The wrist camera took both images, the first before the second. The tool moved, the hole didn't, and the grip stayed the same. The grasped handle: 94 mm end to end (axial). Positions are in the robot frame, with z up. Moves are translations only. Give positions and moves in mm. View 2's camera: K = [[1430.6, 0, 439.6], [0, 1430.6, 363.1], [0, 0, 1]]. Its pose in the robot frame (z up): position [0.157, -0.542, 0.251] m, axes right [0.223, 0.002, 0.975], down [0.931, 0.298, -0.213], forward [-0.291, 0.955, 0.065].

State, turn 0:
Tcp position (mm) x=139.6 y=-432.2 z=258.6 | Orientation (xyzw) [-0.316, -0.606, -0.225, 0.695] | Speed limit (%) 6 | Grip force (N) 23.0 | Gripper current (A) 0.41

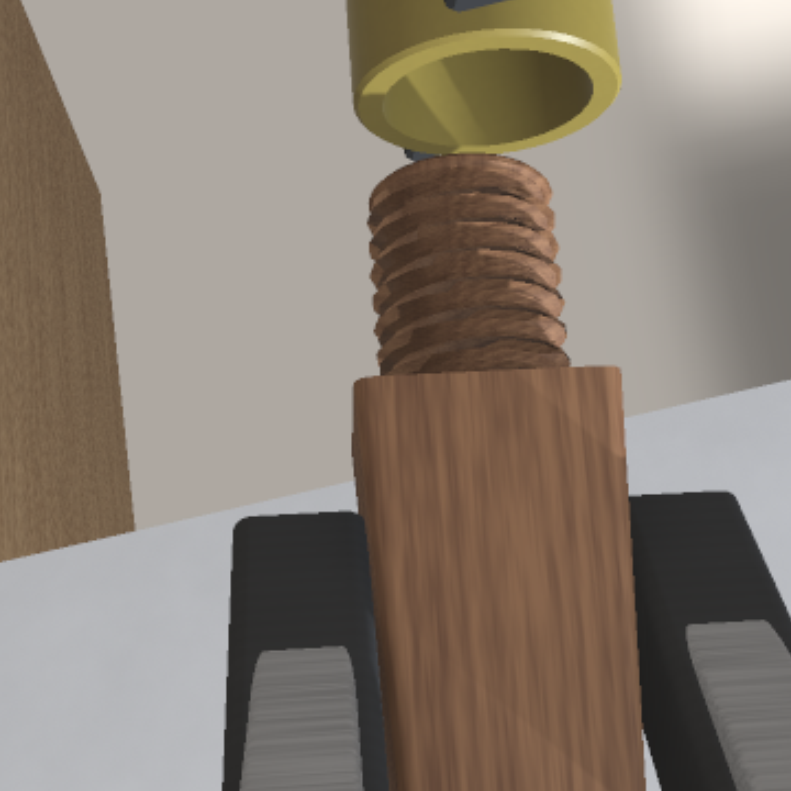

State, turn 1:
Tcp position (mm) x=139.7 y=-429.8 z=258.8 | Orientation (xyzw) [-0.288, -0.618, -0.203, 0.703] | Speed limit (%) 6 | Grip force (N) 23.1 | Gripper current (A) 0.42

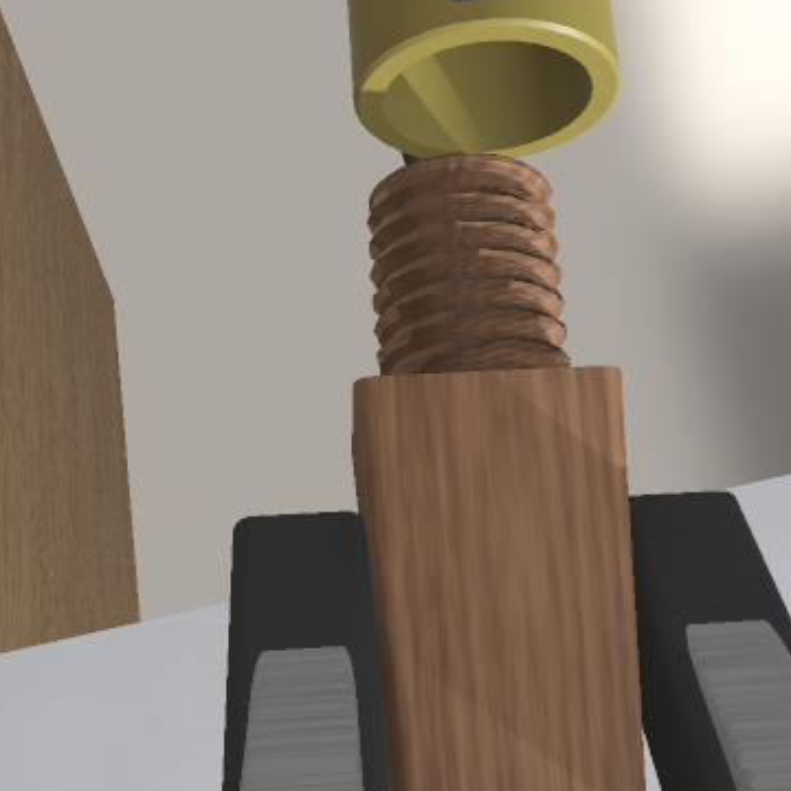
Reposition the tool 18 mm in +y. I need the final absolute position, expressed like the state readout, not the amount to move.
x=139.7 y=-411.8 z=258.8
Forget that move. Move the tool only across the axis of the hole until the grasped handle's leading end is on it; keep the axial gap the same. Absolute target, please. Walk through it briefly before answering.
Now at x=139.7 y=-429.8 z=258.8
Move by x=0.2 y=-4.8 z=2.9
x: 139.7 + 0.2 = 139.9
y: -429.8 - 4.8 = -434.6
z: 258.8 + 2.9 = 261.7
Final answer: x=139.9 y=-434.6 z=261.7
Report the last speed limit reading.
6%
